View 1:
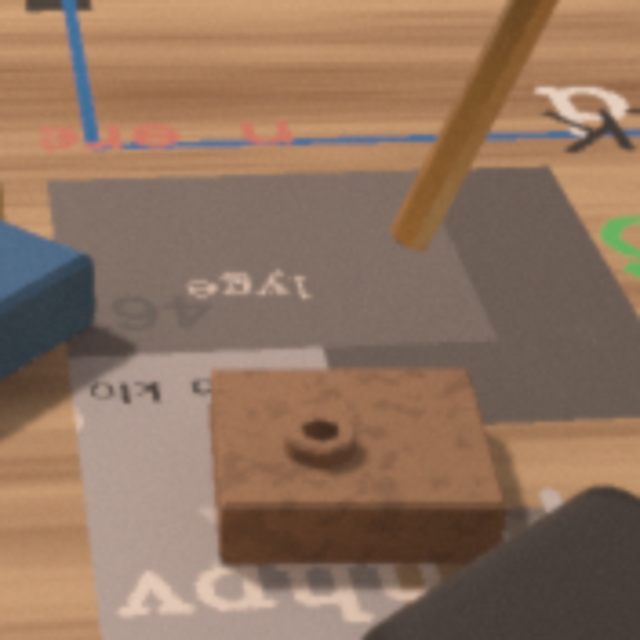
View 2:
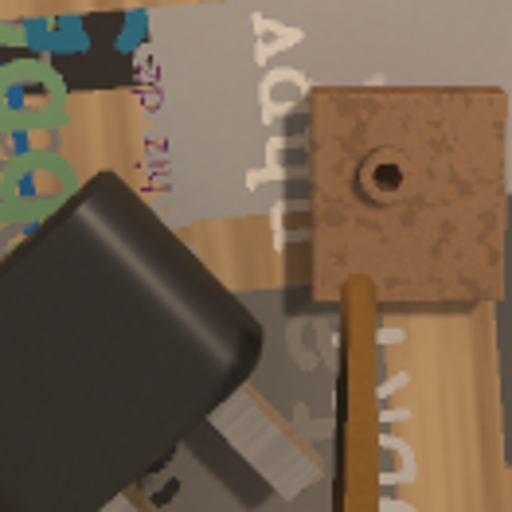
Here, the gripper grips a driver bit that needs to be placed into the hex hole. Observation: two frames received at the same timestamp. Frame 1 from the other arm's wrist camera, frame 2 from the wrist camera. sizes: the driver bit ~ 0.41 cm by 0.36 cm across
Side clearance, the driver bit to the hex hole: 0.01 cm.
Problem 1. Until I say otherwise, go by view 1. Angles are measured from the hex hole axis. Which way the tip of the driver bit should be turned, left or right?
It should be turned to the right.
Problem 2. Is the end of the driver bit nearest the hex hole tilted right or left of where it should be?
left
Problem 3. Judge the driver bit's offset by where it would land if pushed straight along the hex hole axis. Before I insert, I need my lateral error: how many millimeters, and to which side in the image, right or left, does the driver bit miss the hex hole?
7 mm, right
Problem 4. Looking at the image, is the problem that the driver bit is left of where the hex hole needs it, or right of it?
It's right of it.
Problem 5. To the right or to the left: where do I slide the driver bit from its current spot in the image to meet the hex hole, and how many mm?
To the left, 7 mm
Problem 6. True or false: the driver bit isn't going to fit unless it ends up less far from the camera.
False
